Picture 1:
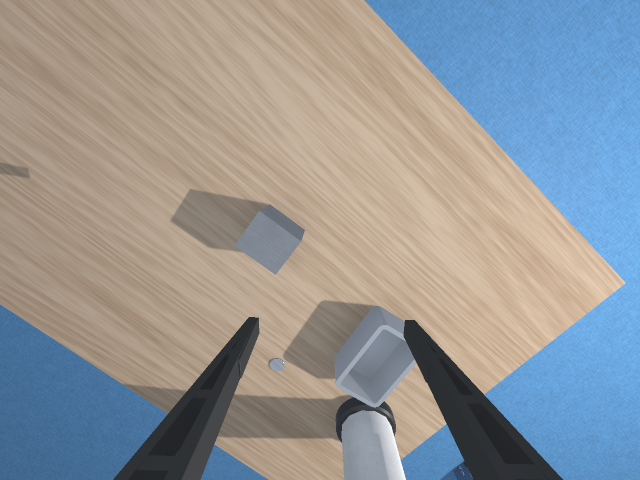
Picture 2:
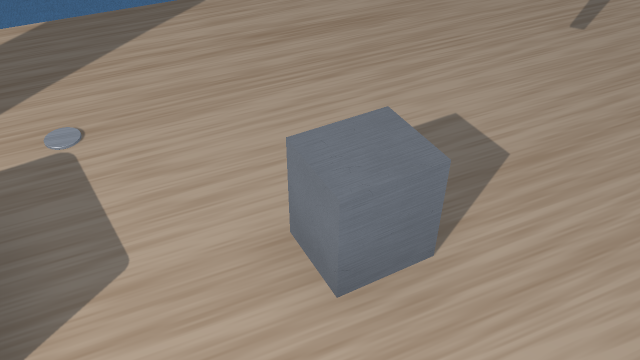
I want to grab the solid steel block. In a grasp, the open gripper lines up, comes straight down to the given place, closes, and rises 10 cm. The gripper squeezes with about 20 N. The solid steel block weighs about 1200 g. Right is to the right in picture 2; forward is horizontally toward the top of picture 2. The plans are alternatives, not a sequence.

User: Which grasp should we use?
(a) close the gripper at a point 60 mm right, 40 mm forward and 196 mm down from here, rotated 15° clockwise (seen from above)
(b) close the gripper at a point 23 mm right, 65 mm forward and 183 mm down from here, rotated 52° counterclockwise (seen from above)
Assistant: (b)

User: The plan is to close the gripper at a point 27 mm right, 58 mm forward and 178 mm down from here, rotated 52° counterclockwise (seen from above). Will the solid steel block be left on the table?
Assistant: No.

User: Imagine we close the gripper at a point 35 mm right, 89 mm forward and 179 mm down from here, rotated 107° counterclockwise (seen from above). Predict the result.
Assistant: It slips out as the fingers close.

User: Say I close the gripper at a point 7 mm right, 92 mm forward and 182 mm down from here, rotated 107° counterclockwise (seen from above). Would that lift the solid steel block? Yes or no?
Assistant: No

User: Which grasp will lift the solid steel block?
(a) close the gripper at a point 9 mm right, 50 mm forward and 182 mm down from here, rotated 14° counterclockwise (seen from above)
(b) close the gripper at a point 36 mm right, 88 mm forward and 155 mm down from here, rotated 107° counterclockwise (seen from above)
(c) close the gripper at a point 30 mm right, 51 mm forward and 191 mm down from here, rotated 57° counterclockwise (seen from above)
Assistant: (c)

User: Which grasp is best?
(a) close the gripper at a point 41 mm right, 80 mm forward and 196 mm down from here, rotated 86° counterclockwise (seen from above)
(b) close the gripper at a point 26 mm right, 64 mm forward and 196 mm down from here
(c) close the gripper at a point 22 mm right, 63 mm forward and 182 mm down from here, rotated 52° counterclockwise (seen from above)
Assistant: (c)

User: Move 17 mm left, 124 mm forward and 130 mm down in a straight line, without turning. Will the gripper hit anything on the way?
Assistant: No.
